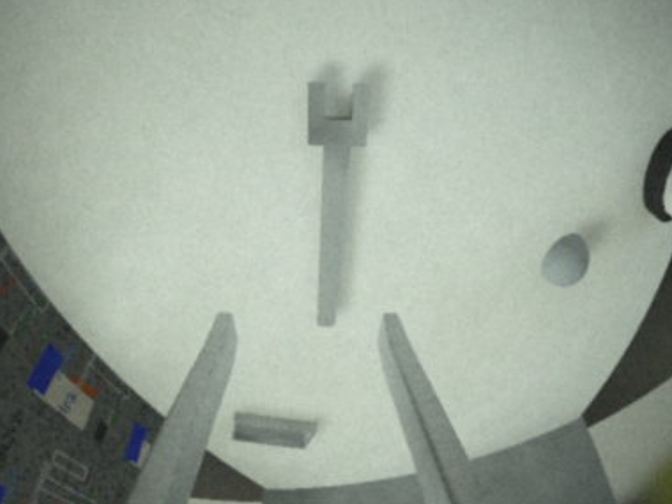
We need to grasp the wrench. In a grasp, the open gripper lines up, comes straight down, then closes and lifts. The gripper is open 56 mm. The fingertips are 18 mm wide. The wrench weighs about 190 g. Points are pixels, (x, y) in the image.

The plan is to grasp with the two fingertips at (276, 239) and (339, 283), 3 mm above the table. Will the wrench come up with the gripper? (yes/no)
no
